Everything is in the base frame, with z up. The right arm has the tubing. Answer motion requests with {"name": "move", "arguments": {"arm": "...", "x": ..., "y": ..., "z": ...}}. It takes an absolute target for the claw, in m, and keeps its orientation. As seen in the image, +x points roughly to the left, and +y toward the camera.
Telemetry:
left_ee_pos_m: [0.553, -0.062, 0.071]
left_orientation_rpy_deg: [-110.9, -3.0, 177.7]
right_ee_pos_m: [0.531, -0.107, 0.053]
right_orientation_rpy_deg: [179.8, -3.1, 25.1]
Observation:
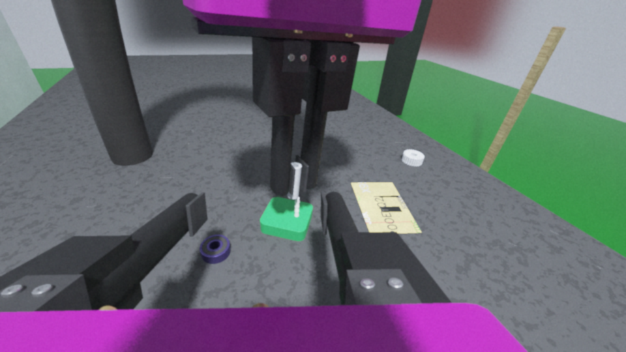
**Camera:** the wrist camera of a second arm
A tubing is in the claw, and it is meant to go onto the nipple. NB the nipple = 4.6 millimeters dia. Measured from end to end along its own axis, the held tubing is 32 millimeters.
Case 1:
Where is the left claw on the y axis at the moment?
-0.062

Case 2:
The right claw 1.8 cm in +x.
{"name": "move", "arguments": {"arm": "right", "x": 0.549, "y": -0.107, "z": 0.053}}
